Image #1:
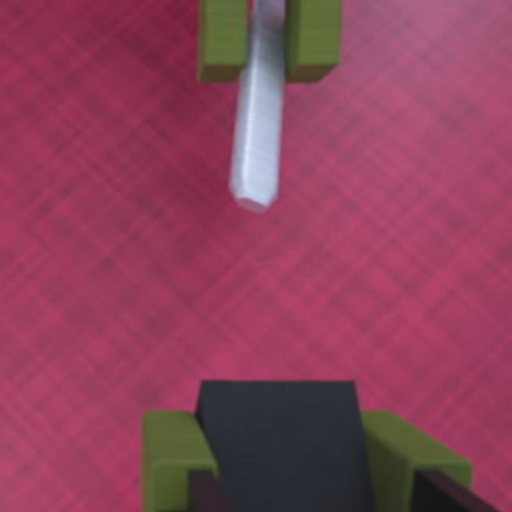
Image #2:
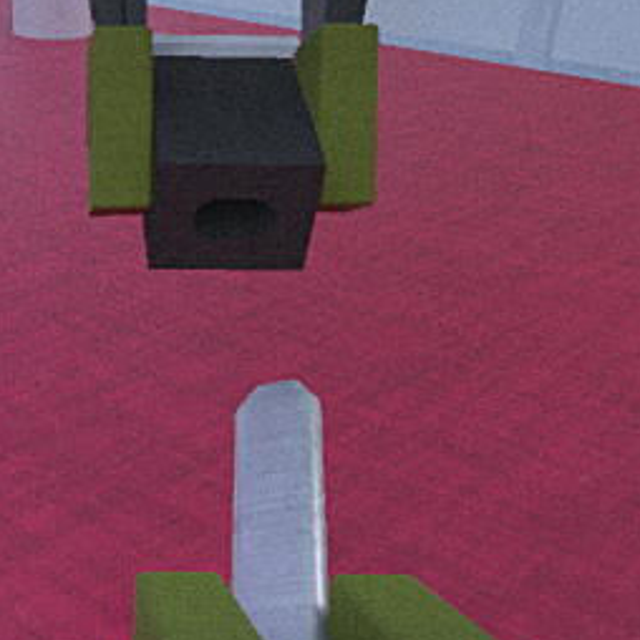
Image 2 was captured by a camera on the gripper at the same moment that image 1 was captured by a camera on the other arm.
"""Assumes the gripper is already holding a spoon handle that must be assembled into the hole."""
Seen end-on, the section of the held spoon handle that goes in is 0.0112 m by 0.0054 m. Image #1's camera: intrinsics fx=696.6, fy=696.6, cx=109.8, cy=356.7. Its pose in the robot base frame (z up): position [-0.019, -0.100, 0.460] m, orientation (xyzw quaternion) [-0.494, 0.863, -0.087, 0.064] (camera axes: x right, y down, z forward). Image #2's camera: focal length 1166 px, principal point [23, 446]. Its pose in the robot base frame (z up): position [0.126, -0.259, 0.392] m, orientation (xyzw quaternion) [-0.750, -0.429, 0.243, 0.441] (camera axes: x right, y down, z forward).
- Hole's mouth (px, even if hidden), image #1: [267, 404]
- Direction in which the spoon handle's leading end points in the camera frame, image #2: [0.15, -0.71, 0.69]
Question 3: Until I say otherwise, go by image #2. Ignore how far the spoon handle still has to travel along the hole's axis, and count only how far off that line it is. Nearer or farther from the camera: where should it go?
farther
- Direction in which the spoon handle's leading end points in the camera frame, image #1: [-0.16, 0.87, -0.47]
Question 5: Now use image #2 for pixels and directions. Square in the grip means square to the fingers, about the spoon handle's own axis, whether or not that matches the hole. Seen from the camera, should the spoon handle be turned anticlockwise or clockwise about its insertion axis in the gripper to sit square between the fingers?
Clockwise
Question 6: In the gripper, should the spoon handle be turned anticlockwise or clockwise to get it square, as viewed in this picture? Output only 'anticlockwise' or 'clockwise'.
clockwise
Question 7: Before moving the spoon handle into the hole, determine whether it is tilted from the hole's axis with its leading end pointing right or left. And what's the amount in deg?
Right, 8°
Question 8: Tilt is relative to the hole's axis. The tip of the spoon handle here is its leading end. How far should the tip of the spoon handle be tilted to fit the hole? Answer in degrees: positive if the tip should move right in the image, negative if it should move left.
-8°
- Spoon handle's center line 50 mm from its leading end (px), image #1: [264, 50]
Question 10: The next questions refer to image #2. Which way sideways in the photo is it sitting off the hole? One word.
right
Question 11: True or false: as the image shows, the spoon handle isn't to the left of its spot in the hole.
True
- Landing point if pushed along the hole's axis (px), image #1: [271, 397]
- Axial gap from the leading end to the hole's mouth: 45.4 mm
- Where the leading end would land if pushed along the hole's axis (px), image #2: [236, 202]
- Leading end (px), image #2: [277, 391]
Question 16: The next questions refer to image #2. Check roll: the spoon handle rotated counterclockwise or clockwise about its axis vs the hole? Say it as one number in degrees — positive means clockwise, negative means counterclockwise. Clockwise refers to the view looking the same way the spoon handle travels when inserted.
-24
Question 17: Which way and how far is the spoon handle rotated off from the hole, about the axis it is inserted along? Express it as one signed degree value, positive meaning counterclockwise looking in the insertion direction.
+24°
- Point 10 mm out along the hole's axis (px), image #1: [262, 357]
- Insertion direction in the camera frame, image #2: [0.00, -0.71, 0.70]
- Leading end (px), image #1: [251, 205]
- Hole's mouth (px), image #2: [234, 219]
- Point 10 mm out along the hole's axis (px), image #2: [242, 255]
